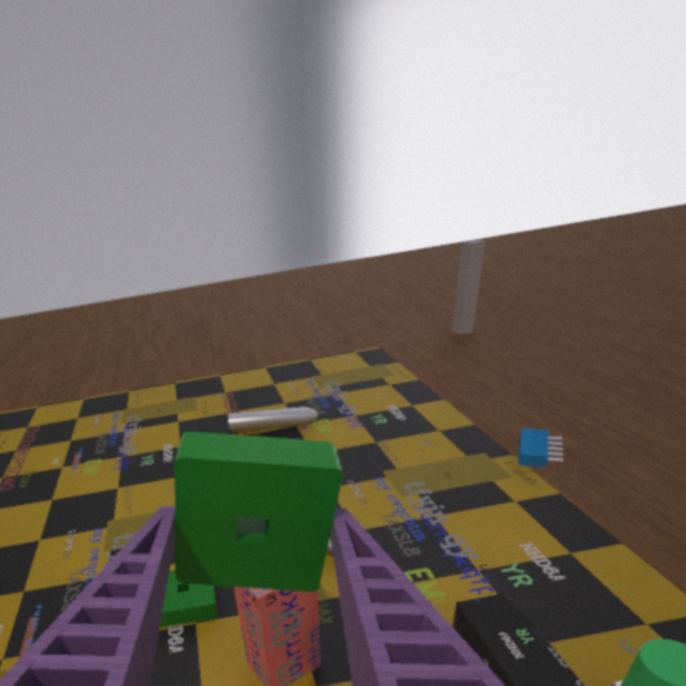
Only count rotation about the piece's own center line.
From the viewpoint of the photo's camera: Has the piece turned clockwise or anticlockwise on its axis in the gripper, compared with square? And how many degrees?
4 degrees clockwise
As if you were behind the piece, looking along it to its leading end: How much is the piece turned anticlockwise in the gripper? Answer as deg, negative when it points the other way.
-4
